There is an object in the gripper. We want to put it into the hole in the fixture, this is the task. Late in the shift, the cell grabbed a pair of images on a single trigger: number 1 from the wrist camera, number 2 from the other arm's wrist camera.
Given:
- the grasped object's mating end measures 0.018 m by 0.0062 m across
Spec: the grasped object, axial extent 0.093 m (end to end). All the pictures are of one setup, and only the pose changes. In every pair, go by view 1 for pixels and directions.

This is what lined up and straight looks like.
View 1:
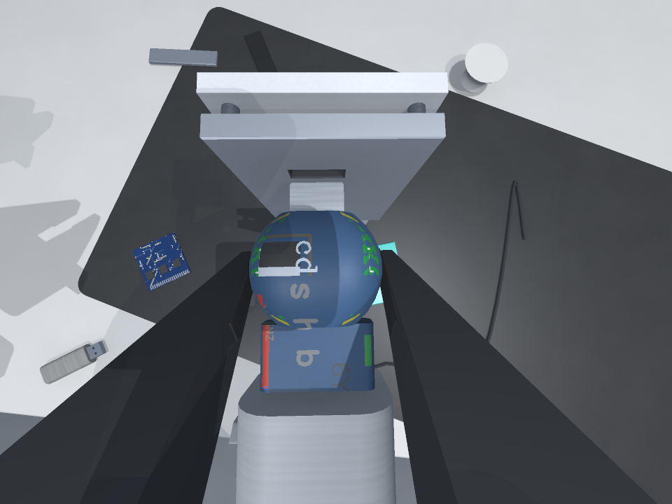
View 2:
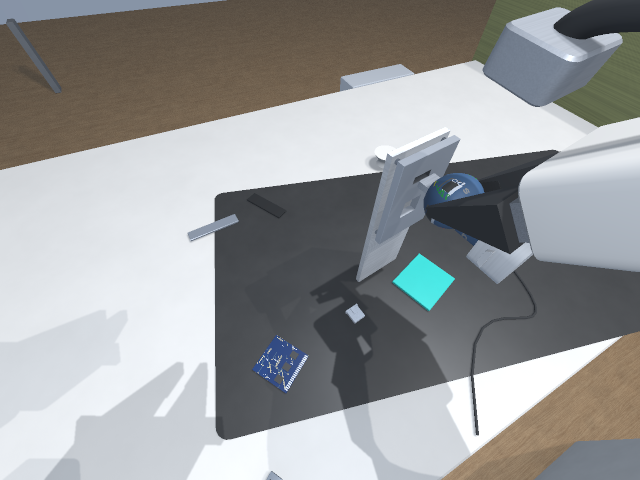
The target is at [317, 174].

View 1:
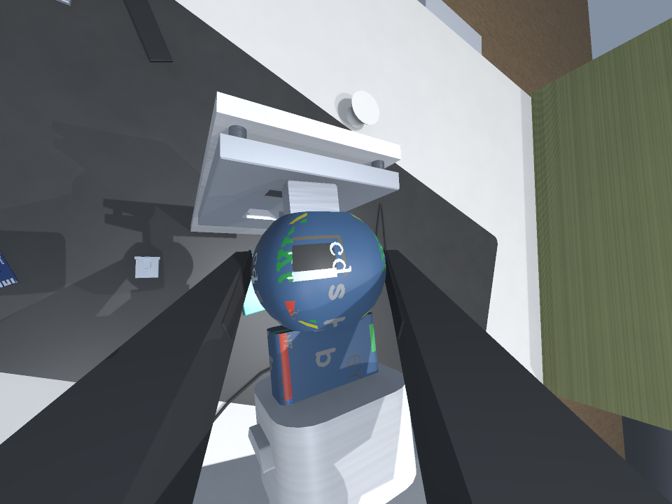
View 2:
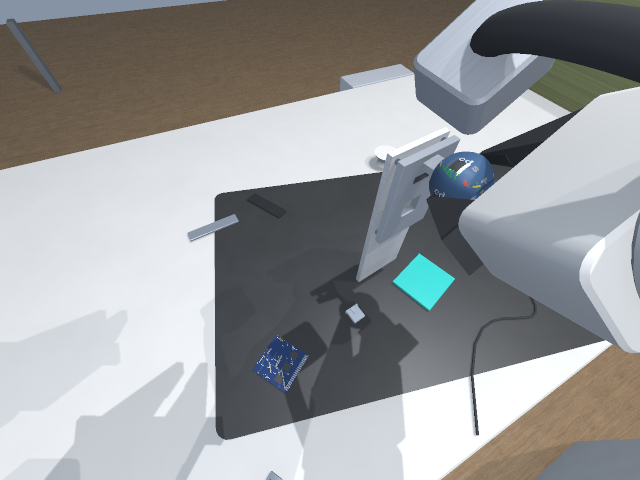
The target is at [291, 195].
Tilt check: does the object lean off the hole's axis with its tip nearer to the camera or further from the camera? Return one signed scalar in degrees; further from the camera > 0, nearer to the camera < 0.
-1.4
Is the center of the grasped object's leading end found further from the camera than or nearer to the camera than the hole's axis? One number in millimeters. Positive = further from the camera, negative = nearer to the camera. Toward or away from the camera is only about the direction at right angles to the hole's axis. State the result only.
-15
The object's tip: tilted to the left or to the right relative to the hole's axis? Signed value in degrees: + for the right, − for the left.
-3.8
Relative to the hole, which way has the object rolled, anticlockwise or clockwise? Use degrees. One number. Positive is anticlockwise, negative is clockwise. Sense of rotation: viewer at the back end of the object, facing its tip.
0.7
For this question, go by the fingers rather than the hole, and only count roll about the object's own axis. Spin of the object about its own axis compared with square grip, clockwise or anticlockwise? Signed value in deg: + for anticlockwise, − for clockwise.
-29.0
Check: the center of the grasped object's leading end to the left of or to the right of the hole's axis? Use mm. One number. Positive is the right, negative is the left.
7

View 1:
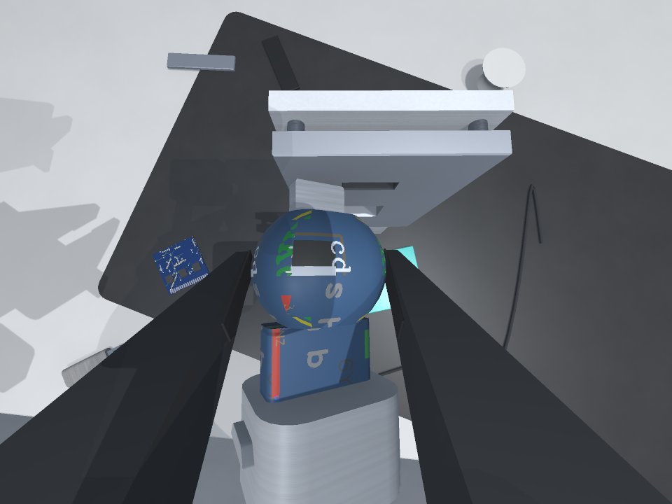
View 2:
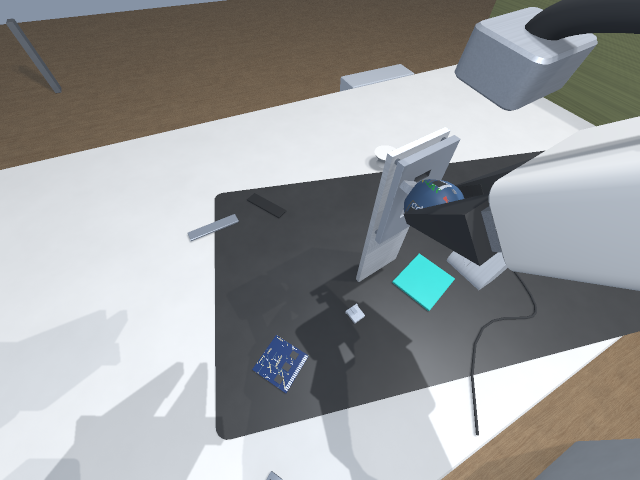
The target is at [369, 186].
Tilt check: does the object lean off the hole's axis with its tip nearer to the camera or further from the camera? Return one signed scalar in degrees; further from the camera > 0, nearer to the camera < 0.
0.0
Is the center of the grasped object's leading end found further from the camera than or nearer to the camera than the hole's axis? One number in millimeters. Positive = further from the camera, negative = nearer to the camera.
-2
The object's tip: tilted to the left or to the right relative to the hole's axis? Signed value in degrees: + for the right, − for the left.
0.0
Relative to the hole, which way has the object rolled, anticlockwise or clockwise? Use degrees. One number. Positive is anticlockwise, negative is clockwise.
-28.4
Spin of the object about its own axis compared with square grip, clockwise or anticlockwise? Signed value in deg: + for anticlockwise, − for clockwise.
-28.4
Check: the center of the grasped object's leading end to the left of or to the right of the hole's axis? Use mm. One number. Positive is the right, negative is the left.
-18

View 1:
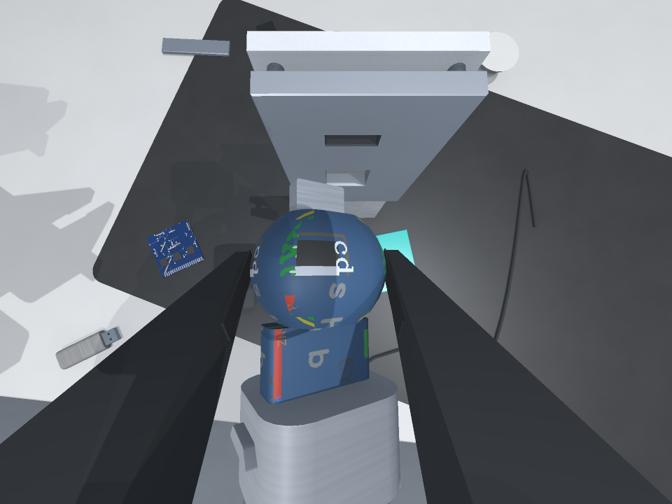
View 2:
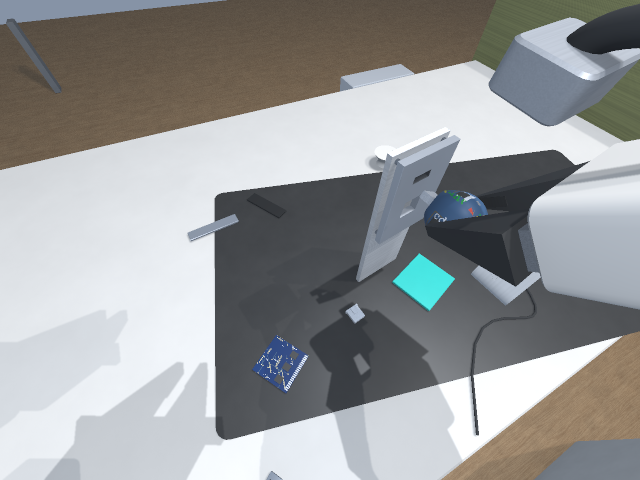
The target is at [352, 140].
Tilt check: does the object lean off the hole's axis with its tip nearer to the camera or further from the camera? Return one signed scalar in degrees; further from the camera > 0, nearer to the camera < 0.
0.0
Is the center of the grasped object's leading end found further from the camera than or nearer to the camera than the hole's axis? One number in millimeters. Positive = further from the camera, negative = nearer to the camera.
-1
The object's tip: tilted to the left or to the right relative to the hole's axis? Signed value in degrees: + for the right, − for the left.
0.0
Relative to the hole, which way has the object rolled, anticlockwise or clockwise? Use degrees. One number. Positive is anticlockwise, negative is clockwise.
-31.3
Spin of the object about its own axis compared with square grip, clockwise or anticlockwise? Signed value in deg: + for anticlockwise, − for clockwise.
-31.3
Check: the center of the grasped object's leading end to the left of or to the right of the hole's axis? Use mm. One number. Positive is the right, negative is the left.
-12
